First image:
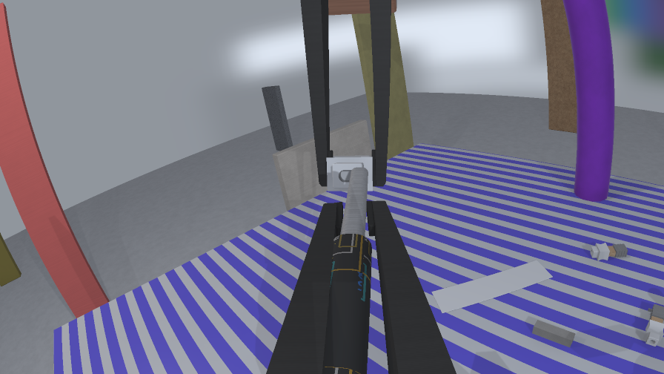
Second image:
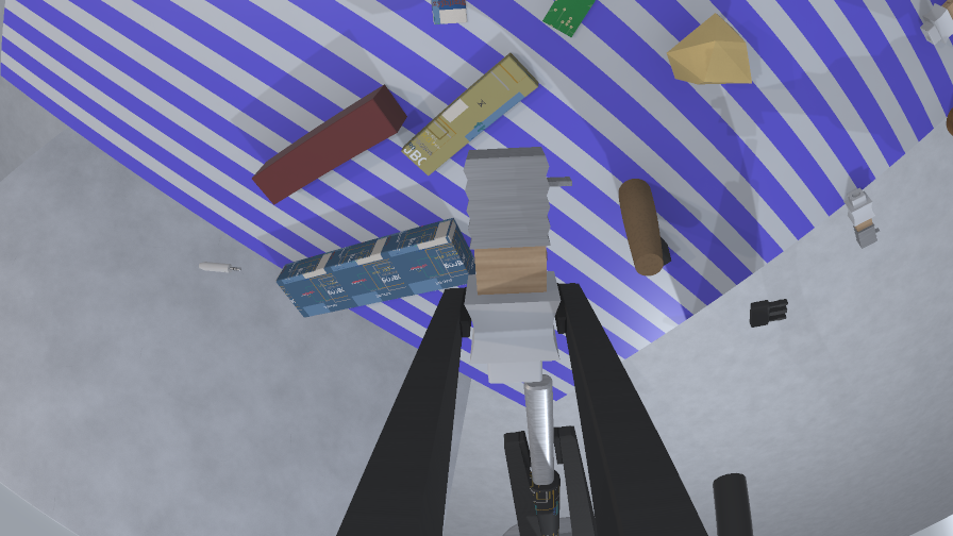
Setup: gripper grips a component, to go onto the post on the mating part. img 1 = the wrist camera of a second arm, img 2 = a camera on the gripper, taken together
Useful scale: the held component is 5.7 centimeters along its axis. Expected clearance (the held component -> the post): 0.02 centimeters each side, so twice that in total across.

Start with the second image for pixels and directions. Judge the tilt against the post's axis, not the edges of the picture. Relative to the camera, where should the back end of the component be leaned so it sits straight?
Toward the camera
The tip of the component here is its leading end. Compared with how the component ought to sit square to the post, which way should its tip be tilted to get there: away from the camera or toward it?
Away from the camera
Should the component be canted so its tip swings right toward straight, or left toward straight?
Right
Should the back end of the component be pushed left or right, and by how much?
Left, 3°
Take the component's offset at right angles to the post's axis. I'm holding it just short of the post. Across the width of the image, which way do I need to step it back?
To the right.
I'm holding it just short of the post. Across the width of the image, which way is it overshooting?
To the left.
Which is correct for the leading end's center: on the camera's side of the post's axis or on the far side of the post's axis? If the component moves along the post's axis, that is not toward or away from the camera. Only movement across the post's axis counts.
Far side
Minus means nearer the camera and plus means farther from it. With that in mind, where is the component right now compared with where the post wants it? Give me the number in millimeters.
+3 mm
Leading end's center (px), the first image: [347, 176]
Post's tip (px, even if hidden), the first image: [359, 172]
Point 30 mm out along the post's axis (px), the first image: [361, 151]
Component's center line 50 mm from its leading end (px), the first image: [358, 167]
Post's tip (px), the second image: [537, 380]
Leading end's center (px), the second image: [515, 370]
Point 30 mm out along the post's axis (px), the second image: [532, 298]
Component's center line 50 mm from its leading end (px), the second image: [507, 183]
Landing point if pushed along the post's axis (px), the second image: [515, 375]
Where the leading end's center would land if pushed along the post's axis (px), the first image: [346, 177]
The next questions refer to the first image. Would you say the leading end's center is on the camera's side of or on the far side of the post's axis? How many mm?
Far side, 3 mm
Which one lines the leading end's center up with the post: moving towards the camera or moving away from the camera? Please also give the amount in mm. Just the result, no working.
Towards, 3 mm
